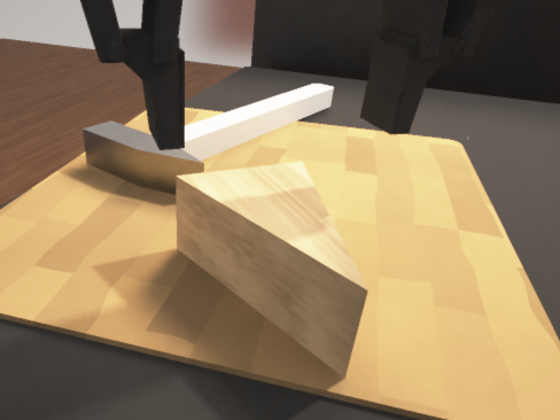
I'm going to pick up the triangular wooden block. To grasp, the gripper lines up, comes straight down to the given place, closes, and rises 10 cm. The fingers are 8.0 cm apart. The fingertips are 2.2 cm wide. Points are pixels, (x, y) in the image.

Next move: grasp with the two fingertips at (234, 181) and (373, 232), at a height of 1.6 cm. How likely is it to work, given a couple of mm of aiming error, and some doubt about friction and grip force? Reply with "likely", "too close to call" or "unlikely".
too close to call
